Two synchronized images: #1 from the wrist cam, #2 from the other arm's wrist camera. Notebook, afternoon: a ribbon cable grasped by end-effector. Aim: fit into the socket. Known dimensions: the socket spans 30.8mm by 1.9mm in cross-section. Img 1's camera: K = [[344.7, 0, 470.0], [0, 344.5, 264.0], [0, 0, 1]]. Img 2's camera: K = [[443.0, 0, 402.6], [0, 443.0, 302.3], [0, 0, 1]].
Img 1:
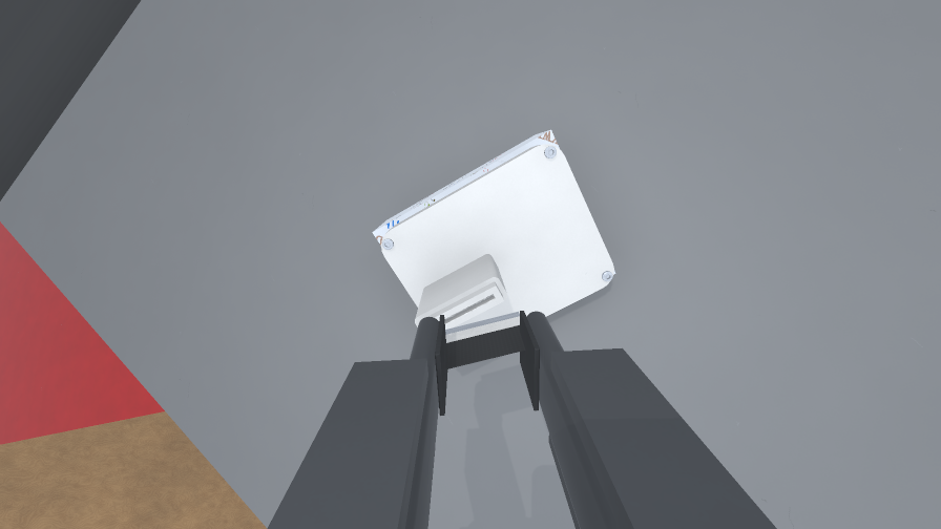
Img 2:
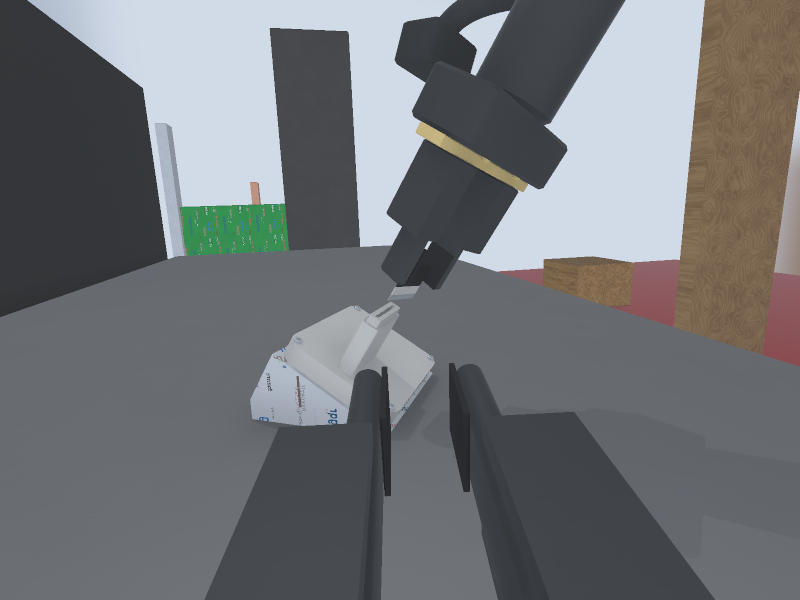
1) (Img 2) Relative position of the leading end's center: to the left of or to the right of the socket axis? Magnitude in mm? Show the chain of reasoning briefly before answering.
Leading end at (400, 299), socket at (385, 310)
Gap along the axis ≈ 9.2 mm
Pushed straight in, it lands at (393, 310)
Its miss has a component of 6.6 px to the right
Scale that way ≈ 1.58 px/mm
Offset = 6.6 / 1.58 = 4.2 mm
=> Right, 4.2 mm
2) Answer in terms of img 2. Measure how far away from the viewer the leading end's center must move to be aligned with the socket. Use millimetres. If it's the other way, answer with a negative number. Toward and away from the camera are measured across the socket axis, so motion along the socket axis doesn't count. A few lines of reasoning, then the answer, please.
Img 2: leading end at (400, 299), socket at (385, 310)
Img 1: leading end at (481, 321), socket at (460, 313)
Let g be the gap along the axis, d the offset away from img 2's camera, and s the offset to the right in img 2
s ≈ 4.2 mm
In img 2 it looks 11.1 mm out along the axis: 0.93 g + 0.38 d = 11.1
In img 1 it looks 7.8 mm across the axis (right is positive): 0.77 d + 0.64 s = 7.8
Solving: g = 9.2 mm, d = 6.6 mm
=> -6.6
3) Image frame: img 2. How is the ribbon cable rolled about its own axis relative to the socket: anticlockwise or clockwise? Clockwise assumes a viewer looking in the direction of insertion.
Clockwise
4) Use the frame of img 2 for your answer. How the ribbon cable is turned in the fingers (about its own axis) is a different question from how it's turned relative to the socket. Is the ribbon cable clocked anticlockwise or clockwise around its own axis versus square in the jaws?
Anticlockwise
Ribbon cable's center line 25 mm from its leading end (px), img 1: (486, 358)
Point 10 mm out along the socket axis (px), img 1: (460, 325)
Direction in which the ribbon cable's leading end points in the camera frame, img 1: [-0.04, -0.31, 0.95]
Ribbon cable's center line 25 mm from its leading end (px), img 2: (420, 266)
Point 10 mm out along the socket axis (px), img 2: (393, 297)
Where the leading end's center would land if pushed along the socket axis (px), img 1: (479, 311)
